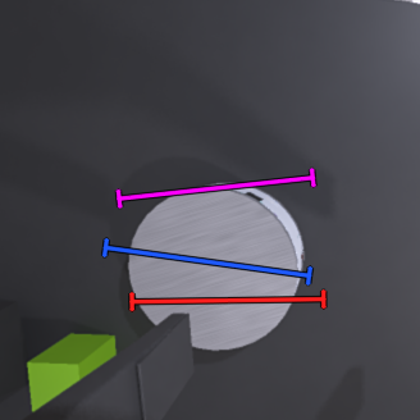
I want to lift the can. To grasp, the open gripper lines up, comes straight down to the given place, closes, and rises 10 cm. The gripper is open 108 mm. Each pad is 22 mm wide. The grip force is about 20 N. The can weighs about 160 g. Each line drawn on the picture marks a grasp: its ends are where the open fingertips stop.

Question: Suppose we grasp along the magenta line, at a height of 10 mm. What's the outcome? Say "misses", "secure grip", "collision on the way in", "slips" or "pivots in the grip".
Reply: slips
